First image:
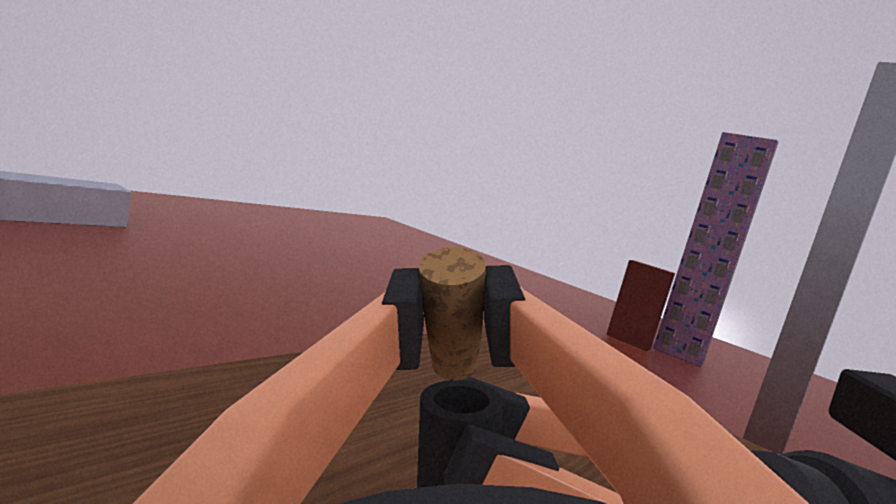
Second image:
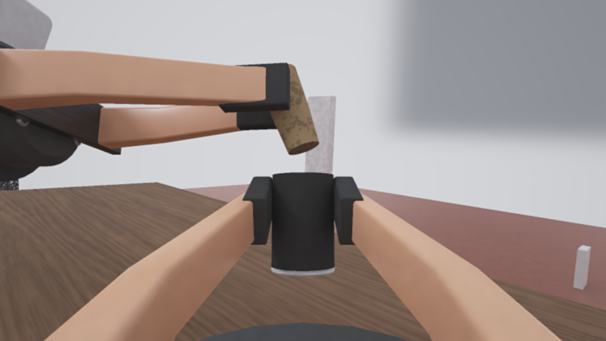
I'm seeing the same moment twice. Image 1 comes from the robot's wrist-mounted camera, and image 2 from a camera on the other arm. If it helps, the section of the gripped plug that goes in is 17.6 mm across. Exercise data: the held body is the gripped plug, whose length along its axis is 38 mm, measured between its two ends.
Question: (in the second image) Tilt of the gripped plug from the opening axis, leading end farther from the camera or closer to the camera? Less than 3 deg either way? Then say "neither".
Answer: closer
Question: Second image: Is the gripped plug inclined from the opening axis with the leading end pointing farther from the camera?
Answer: no
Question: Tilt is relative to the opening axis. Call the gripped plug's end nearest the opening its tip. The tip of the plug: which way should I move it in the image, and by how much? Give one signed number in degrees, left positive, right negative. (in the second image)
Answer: 19°
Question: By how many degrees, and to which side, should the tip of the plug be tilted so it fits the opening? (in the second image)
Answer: 19° to the left
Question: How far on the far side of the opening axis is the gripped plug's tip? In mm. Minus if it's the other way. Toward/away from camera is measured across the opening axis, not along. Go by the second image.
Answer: 2.6
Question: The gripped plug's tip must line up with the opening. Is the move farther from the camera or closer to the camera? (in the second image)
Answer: closer
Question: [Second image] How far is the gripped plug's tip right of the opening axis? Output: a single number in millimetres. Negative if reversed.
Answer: 0.4
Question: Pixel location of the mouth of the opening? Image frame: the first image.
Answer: (461, 398)
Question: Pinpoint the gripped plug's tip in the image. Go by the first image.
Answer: (455, 363)
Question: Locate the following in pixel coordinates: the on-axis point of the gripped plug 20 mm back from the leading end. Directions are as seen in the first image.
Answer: (453, 313)
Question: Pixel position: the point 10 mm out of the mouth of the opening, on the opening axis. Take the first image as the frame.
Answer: (463, 370)
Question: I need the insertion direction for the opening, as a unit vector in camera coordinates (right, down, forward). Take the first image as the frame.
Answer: [-0.04, 0.97, 0.23]
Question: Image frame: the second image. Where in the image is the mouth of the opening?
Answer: (302, 175)
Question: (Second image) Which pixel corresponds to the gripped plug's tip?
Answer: (303, 148)
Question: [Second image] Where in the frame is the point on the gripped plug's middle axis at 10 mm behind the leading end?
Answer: (296, 128)
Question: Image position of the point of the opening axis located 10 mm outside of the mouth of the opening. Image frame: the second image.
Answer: (302, 152)
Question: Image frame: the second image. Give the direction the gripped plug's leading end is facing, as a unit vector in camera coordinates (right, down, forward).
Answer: [0.33, 0.92, -0.21]
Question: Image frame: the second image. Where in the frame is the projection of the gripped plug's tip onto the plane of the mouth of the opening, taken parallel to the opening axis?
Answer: (303, 175)
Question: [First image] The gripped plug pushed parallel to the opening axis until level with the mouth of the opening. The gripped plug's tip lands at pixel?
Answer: (453, 398)
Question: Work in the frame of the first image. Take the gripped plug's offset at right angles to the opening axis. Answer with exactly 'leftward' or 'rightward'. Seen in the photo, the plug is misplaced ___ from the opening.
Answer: leftward
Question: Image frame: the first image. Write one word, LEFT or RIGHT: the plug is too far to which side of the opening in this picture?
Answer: LEFT
